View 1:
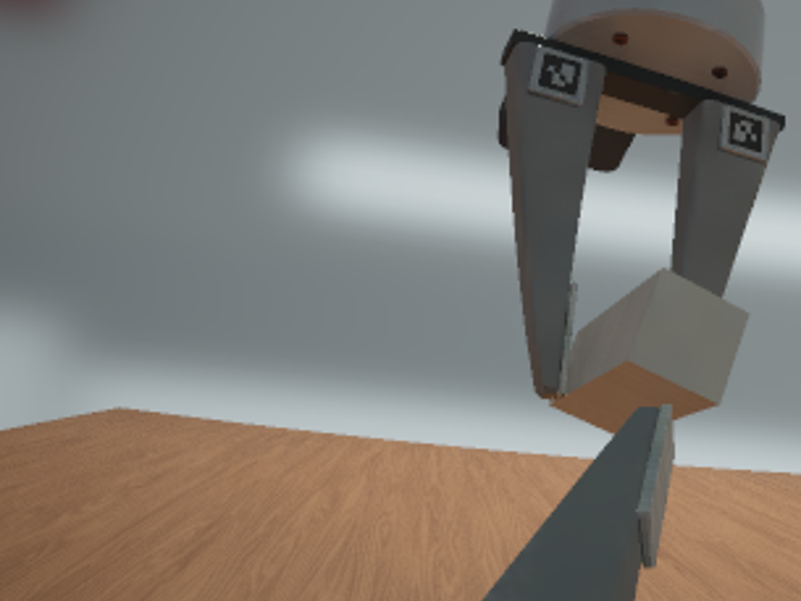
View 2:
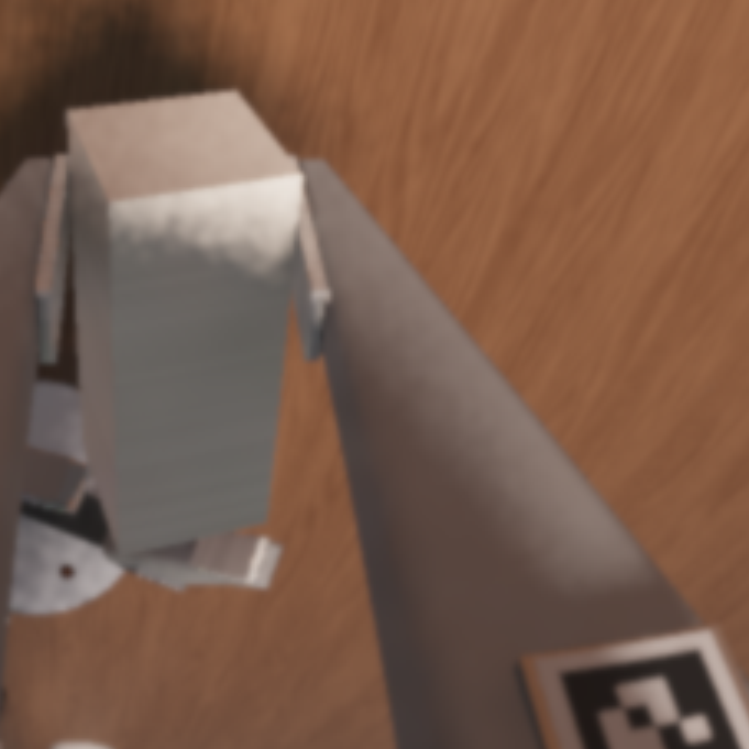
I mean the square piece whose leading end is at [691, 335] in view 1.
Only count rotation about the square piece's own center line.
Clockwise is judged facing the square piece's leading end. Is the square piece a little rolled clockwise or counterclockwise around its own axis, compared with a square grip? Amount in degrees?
clockwise, 15°

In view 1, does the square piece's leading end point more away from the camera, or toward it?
toward

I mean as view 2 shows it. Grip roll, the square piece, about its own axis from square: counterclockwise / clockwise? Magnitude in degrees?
counterclockwise, 15°

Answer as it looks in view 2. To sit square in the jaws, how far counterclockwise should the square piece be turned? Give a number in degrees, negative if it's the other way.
-15
